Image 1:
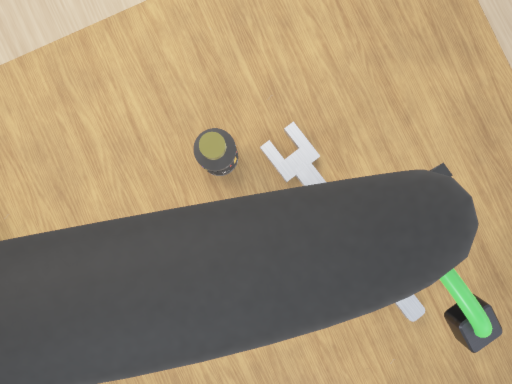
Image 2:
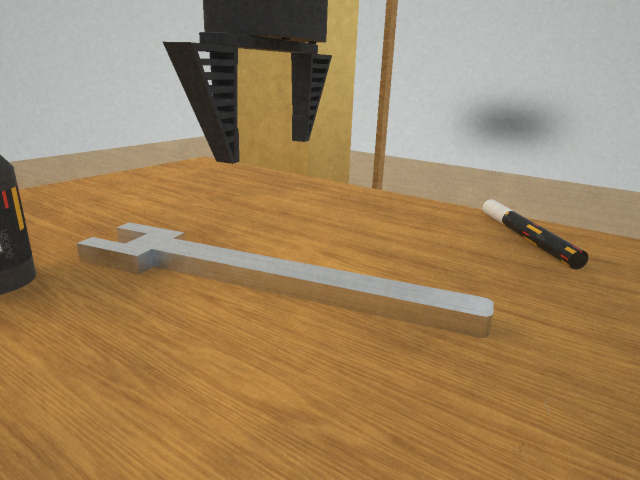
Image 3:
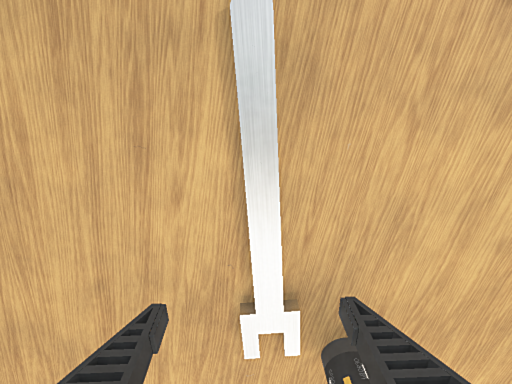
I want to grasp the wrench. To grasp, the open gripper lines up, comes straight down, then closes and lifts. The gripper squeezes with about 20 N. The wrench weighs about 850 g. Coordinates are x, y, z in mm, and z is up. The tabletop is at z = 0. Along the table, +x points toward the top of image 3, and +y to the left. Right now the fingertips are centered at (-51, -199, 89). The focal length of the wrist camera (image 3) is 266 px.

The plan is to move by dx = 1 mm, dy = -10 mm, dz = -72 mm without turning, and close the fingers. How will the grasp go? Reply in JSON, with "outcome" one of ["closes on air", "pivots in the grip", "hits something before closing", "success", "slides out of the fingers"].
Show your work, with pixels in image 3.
Open fingertips: (208, 233) and (321, 229)
Their height above the table: 17 mm
Way in: clear.
Between the pads: nothing. They close 3 mm short of it.
Answer: {"outcome": "closes on air"}

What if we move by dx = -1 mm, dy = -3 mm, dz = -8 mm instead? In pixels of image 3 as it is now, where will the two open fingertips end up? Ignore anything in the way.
(177, 300) and (339, 294)

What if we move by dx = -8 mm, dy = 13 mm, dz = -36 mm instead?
(164, 276) and (298, 271)

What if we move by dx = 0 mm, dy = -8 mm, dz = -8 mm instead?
(187, 298) and (349, 292)

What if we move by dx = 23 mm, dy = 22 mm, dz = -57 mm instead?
(153, 216) and (281, 212)

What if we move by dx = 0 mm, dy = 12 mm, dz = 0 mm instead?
(143, 311) and (314, 305)

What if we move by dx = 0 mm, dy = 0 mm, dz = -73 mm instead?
(195, 233) and (308, 230)

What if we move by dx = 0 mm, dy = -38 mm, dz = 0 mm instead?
(246, 309) and (415, 303)

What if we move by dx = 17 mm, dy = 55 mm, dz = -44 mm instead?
(94, 235) and (231, 231)
